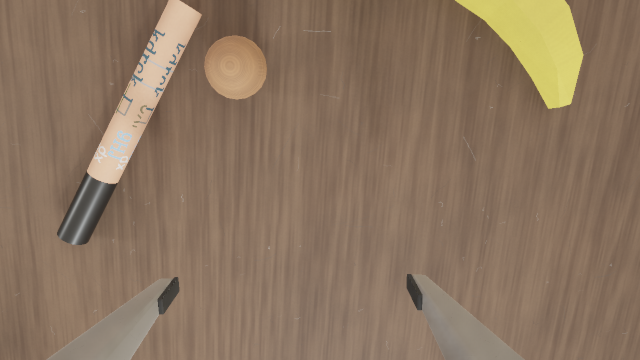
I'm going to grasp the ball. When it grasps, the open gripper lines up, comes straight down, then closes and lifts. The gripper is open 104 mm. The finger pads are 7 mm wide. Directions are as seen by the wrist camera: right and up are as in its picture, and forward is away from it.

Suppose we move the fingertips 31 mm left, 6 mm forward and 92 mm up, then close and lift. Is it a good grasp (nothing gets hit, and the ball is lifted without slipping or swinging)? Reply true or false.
false

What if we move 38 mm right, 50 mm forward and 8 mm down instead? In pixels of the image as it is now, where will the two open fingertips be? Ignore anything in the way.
[275, 274] and [452, 272]

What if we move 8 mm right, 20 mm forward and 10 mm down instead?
[208, 292] and [412, 289]

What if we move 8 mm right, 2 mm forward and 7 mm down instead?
[198, 297] and [422, 293]

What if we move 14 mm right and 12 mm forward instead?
[217, 277] and [429, 274]

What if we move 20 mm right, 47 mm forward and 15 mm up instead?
[243, 235] and [422, 233]

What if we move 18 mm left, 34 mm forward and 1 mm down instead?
[168, 268] and [359, 266]
